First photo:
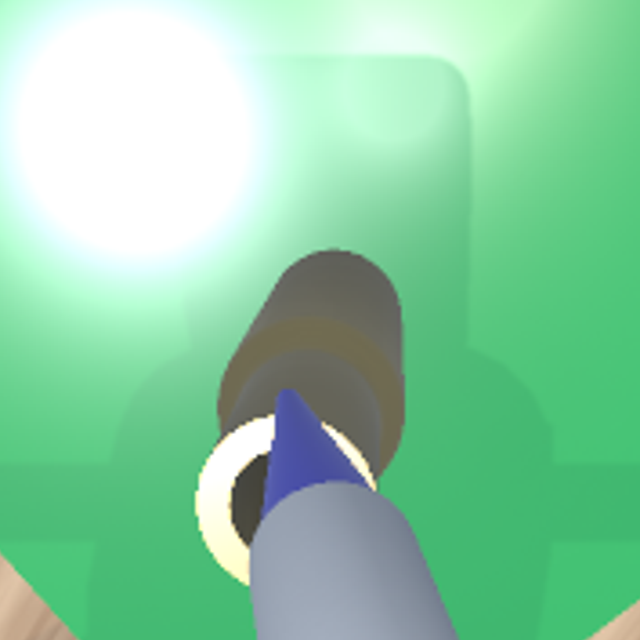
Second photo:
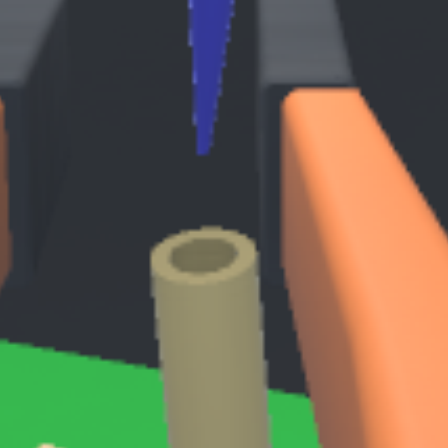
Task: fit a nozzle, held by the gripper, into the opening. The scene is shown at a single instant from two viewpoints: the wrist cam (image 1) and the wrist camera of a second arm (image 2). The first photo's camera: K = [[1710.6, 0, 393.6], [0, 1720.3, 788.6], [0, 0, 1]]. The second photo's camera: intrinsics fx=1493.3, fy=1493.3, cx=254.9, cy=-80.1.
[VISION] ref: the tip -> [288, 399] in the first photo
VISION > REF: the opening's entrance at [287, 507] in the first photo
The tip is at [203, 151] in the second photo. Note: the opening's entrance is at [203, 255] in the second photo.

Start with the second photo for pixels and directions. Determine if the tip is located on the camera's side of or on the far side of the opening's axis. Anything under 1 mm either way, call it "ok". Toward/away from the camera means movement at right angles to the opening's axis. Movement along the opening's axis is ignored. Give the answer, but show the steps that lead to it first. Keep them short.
The second photo: tip at [203, 151], opening at [203, 255]
The first photo: tip at [288, 399], opening at [287, 507]
Let g be the gap along the axis, d the offset away from the second photo's camera, and s the offset to the right in the second photo
s ≈ 1.4 mm
In the second photo it looks 16.3 mm out along the axis: 0.87 g + 0.5 d = 16.3
In the first photo it looks -8.6 mm out along the axis: 0.23 g - 0.93 d - 0.28 s = -8.6
Solving: g = 12.0 mm, d = 11.8 mm
Answer: far side
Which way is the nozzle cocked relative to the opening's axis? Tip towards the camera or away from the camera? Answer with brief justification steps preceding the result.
Tip at [203, 151]
20 mm back along its center line: [209, 40]
If it were straight, that would be at [193, 37]
The difference has a component of 3.9 px towards the camera
At about 2.37 px/mm, that's 3.9 / 2.37 = 1.6 mm
Its back end leans asin(1.6 / 20) = 5° that way, so its tip points away from the camera
Answer: away
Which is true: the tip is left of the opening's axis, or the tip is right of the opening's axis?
right
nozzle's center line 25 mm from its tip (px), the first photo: [312, 486]
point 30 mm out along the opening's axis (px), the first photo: [264, 595]
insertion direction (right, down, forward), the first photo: [0.00, -0.38, 0.93]
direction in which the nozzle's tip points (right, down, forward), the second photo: [-0.06, 0.93, 0.37]
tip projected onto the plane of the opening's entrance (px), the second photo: [208, 218]
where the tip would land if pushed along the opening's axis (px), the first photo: [296, 377]
